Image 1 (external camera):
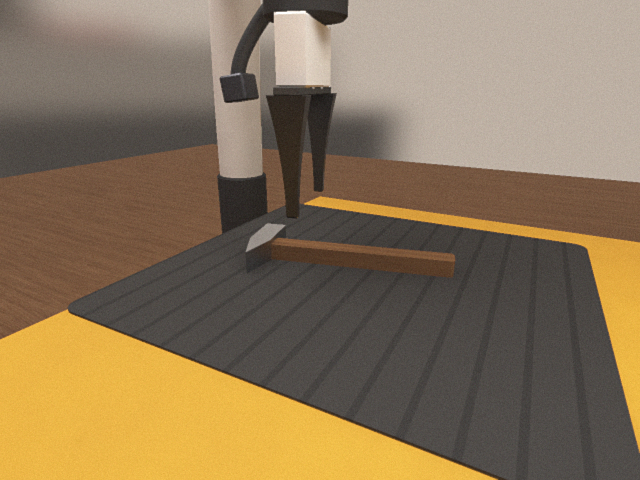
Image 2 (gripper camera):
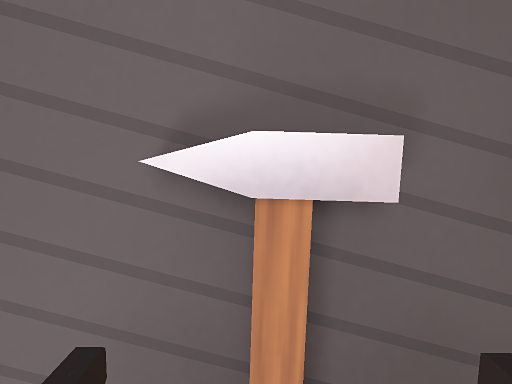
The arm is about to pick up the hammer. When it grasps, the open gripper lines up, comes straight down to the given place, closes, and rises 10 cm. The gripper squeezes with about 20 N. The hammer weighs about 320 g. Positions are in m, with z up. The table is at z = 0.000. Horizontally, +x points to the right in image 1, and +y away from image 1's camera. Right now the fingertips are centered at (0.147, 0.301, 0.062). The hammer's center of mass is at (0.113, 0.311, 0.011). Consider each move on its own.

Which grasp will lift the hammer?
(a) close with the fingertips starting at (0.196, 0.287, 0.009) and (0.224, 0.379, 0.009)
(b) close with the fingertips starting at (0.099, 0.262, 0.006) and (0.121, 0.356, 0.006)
(b)
